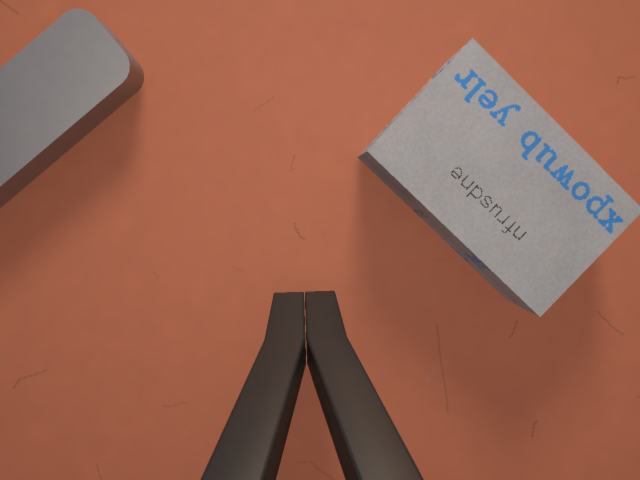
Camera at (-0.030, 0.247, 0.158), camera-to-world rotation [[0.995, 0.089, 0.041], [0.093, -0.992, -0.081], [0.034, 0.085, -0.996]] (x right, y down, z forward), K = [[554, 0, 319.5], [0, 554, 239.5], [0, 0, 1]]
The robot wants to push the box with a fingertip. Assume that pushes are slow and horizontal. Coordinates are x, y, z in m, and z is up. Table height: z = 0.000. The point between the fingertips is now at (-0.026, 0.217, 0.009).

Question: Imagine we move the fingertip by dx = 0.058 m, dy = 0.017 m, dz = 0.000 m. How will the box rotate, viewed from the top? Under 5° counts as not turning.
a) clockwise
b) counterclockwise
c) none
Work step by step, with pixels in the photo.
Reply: The push goes from (304, 306) to (520, 261).
In the photo, it goes mostly right.
The center of mass is at (491, 181).
The push's line passes below the center of mass.
Pushing right, below the center of mass, turns it counterclockwise.
Answer: b

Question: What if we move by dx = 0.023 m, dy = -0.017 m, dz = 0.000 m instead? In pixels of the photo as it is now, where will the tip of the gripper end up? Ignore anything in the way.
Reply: (382, 375)

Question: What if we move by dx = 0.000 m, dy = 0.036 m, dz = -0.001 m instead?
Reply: (316, 175)

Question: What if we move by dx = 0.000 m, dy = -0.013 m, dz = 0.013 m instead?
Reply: (300, 366)

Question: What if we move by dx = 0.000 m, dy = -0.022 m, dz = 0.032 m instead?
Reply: (296, 436)

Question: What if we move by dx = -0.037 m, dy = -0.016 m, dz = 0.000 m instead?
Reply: (163, 352)
